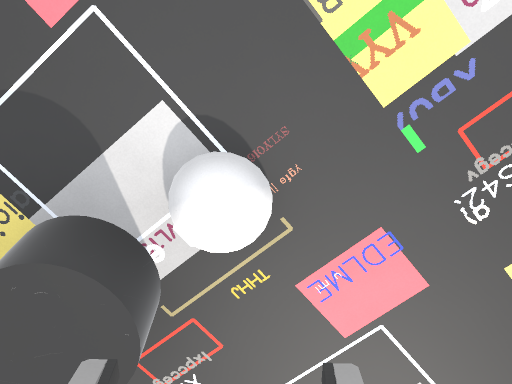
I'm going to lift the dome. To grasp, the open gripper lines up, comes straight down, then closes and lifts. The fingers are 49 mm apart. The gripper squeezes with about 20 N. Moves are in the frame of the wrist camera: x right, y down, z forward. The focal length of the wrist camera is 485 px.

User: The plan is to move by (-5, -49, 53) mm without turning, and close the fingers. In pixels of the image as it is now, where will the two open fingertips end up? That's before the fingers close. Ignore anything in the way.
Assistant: (148, 173) and (288, 174)

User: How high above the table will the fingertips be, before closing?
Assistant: 18 mm

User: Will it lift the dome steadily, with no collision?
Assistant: No

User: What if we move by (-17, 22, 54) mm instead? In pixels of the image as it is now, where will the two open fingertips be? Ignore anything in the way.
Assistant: (115, 373) and (254, 376)

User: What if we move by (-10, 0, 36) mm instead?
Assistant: (121, 325) and (275, 328)
